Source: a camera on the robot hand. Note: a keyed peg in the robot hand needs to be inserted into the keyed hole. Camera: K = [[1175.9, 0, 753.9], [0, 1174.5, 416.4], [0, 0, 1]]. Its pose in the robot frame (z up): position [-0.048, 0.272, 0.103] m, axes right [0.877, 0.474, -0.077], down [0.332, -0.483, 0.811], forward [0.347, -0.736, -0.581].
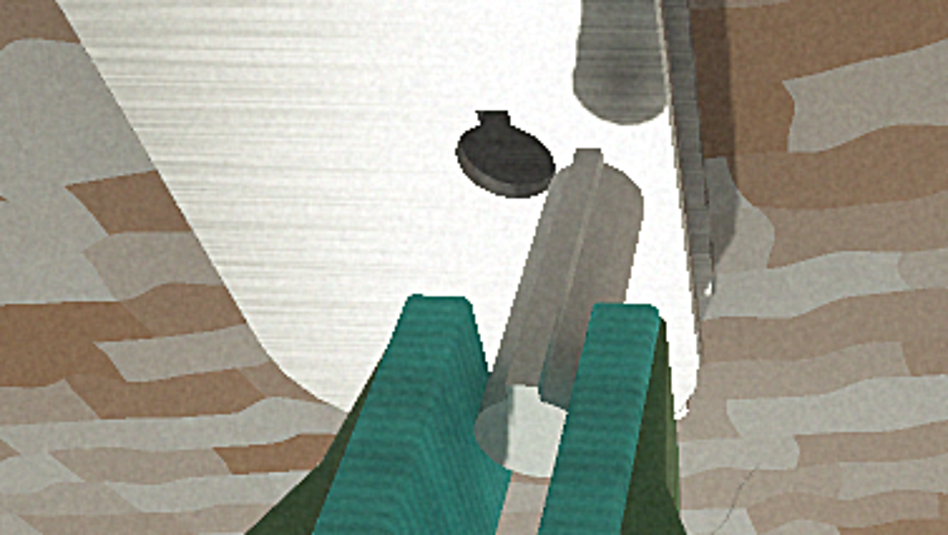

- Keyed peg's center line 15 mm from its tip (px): (567,311)

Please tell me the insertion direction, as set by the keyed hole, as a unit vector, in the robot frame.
[0.00, 0.00, -1.00]
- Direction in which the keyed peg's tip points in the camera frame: [0.08, -0.75, 0.66]

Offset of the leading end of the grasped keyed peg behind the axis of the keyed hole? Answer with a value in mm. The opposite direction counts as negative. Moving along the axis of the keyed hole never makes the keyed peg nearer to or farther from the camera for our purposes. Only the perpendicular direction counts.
-6.5

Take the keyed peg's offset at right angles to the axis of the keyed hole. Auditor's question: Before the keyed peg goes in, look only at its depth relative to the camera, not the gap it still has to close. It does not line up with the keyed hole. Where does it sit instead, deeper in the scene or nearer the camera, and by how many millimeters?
Nearer the camera, 6.5 mm

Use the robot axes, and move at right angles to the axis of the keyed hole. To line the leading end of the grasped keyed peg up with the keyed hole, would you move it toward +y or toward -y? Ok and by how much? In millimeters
8.0 mm -y

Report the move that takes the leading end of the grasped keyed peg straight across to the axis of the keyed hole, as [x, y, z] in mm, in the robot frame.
[-7.9, -8.0, 0.0]

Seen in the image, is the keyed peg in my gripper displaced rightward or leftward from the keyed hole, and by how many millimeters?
Rightward, 9.2 mm

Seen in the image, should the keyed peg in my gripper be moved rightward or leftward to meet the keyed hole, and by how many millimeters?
Leftward, 9.2 mm
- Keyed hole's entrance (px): (506,162)
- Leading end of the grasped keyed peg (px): (596,201)

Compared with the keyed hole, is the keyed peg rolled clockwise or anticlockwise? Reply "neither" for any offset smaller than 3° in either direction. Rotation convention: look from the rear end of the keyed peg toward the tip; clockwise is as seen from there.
neither
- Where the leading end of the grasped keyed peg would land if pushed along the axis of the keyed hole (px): (609,142)

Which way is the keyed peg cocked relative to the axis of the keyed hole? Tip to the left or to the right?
Right

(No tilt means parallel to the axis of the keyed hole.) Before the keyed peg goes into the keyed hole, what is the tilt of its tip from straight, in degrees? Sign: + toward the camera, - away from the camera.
-6°
